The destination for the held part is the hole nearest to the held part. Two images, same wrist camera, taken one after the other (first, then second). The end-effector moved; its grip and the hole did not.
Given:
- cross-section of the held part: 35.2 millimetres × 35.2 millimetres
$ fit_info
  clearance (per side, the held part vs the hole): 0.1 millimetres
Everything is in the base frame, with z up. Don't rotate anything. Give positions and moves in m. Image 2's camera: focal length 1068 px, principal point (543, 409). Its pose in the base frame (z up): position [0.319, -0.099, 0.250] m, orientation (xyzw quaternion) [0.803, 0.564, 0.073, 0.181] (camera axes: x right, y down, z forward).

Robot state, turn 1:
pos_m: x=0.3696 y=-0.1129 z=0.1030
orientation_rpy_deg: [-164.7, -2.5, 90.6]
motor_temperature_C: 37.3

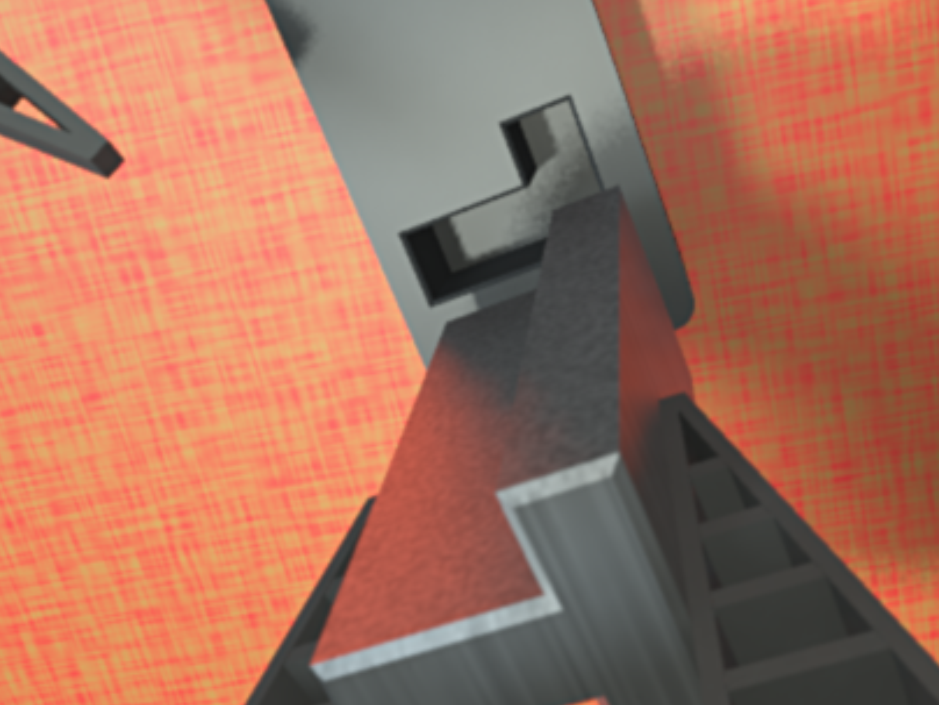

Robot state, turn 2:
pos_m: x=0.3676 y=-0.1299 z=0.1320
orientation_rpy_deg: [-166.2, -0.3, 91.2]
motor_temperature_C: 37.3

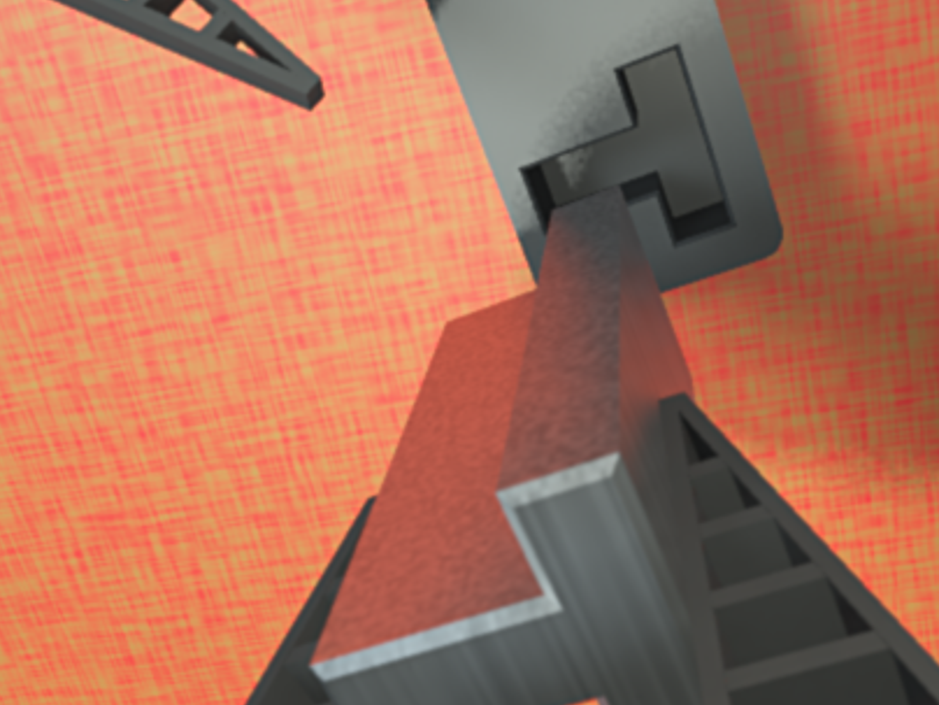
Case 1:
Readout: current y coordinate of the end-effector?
-0.1299 m
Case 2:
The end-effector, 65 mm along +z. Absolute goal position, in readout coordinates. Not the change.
x=0.3676 y=-0.1299 z=0.1970
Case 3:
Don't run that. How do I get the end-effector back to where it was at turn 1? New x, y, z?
x=0.3696 y=-0.1129 z=0.1030
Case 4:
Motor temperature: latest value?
37.3 C
